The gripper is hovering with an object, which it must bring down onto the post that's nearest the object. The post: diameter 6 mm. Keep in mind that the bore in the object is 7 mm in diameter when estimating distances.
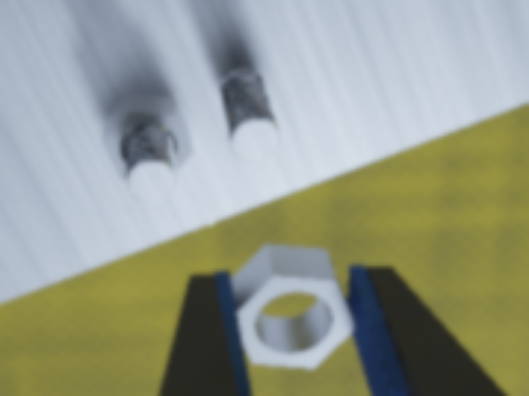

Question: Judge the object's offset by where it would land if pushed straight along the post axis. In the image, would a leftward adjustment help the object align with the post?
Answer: No
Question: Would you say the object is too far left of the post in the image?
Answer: Yes
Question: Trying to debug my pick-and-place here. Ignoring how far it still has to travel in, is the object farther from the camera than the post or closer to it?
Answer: Closer
